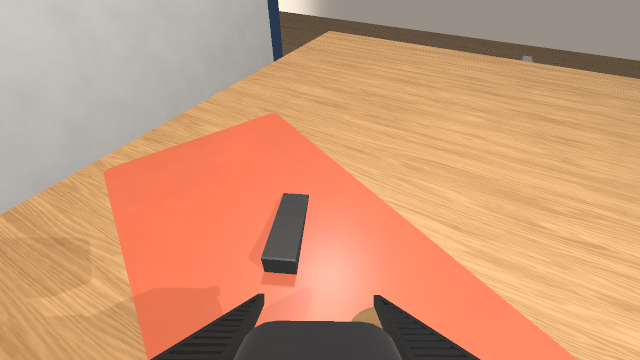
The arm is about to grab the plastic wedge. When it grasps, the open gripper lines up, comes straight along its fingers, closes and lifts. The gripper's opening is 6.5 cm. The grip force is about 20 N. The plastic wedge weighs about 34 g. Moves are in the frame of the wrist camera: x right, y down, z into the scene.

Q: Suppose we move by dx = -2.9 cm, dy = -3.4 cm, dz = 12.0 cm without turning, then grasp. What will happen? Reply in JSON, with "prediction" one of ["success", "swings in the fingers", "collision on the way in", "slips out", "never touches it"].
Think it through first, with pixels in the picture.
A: Open fingertips: [260, 215] and [322, 216]
Their height above the table: 0.7 cm
Way in: clear.
The fingers overlap it by 1.1 cm from their tips.
Width at the pads: 2.9 cm
Once gripped, the pads press on it about 5° from head-on.
Weight: about 34 g
Center of mass: [286, 235]
The pads can hold that.
Answer: {"prediction": "success"}

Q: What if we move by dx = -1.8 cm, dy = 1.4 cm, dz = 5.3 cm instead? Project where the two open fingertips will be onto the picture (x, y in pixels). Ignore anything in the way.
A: [256, 286] and [337, 287]

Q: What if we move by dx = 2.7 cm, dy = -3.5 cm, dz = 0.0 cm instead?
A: [309, 240] and [418, 241]
